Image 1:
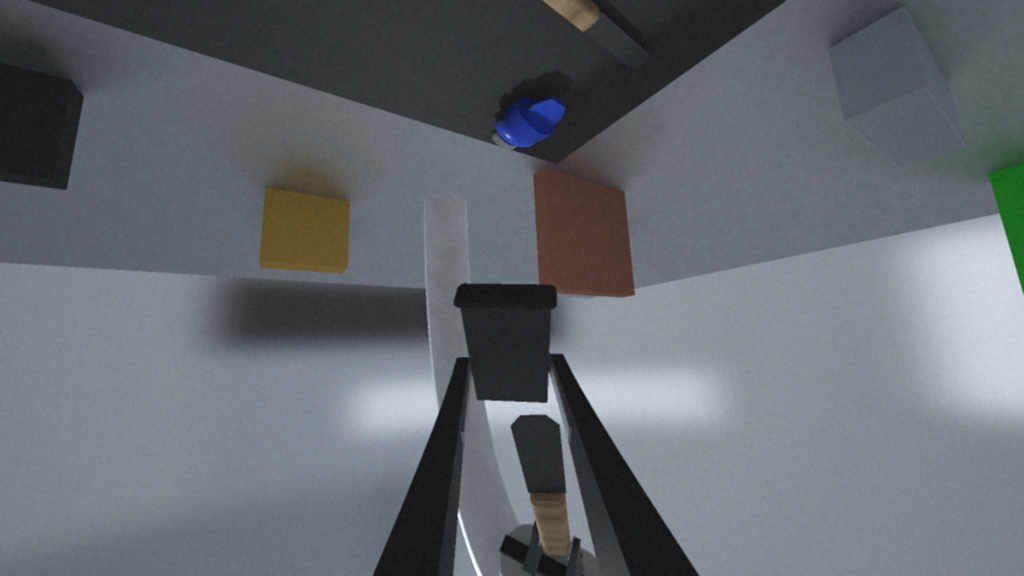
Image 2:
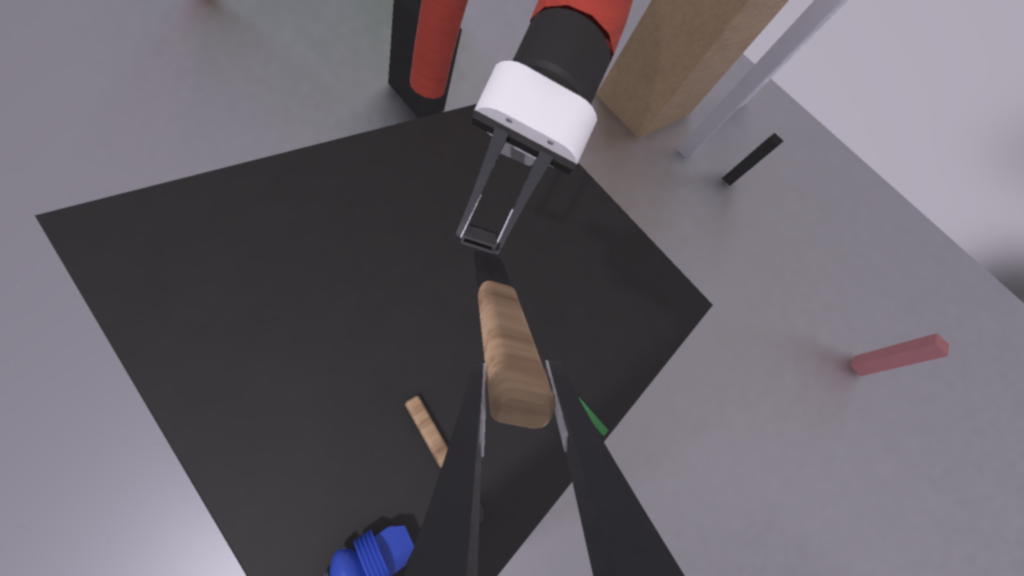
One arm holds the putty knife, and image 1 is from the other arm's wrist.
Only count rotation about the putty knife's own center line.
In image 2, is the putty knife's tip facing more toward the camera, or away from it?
away
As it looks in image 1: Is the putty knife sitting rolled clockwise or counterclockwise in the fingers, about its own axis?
counterclockwise
